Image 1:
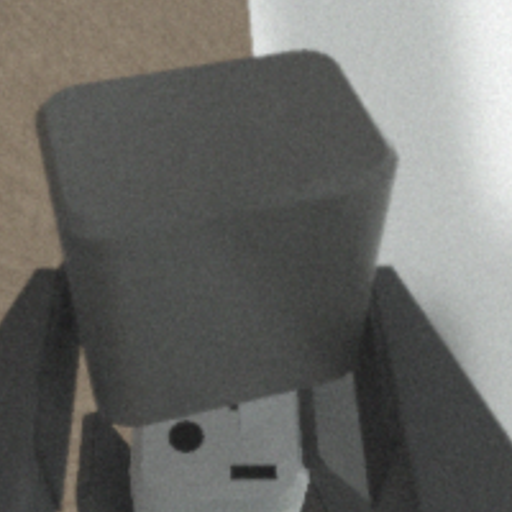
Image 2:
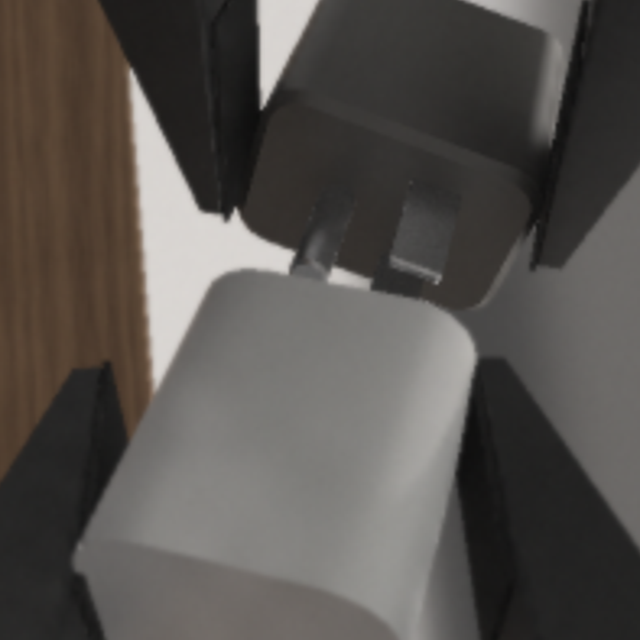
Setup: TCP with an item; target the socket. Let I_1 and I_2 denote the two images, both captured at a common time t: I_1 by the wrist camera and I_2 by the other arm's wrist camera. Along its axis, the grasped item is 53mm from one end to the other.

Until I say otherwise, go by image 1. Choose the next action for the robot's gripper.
Swing the item's tail end 2° right and 3° closer to the camera, pivoting on its tip. Roll it 15° clockwise, as seen from its tail end. Move the item 1.5 mm right and 0.8 mm closer to the camera. Then slide it straight in.
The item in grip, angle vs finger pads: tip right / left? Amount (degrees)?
0°
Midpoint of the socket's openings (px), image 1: (221, 436)
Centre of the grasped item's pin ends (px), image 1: (215, 399)
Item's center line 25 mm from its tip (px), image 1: (214, 297)
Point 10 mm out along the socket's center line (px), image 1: (224, 407)
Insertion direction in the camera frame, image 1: [-0.04, 0.59, 0.81]
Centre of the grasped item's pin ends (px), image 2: (354, 294)
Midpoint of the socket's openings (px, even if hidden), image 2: (342, 357)
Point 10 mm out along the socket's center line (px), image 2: (364, 295)
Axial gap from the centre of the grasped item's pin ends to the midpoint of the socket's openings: 10.7 mm
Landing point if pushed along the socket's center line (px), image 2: (330, 360)
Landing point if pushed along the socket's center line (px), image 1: (213, 432)
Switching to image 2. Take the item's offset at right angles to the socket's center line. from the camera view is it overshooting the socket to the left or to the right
to the left
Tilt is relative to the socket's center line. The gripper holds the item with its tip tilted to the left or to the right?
The tip is tilted to the right.
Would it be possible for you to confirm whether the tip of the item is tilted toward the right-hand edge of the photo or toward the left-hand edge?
It is tilted toward the right-hand edge.
